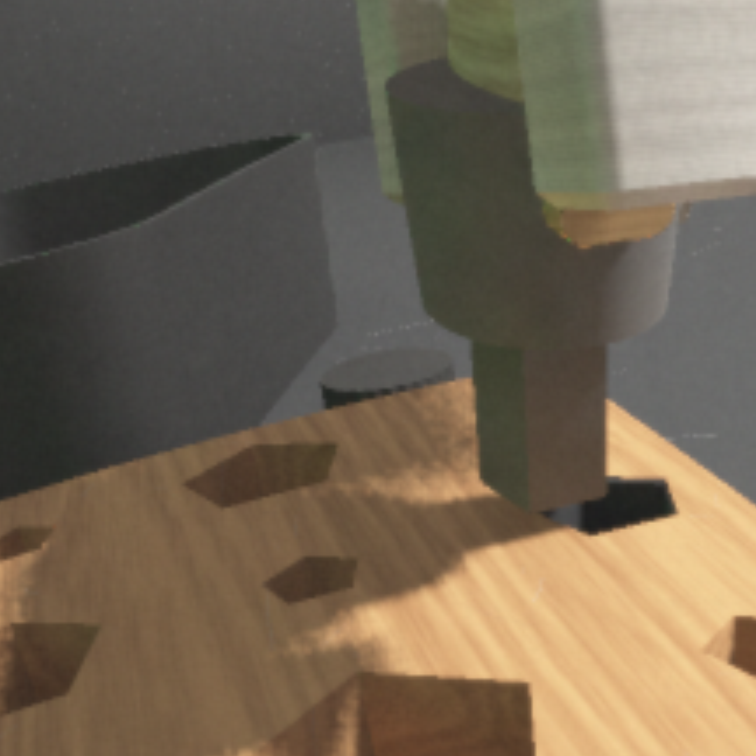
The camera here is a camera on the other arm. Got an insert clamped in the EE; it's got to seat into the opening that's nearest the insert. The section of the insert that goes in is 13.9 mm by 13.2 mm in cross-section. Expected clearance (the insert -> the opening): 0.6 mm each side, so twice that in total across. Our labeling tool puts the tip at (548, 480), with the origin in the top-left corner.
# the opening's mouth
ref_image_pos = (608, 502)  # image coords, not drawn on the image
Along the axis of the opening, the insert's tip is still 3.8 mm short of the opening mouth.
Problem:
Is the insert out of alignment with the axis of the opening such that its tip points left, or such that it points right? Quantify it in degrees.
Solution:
Left, 3.0 degrees
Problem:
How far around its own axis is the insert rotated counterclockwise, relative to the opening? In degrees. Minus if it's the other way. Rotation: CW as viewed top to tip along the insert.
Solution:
0.4
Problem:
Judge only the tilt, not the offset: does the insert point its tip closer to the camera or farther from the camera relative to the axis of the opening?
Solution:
Farther
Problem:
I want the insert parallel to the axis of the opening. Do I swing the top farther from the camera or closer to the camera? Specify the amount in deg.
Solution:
Farther, 7.5 degrees
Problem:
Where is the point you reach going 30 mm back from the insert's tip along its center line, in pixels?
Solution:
(540, 214)
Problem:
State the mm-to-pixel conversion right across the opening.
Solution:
9.1
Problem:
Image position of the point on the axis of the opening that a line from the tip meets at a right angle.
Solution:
(606, 470)
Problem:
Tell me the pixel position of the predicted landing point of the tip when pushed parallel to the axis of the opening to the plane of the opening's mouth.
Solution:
(551, 512)
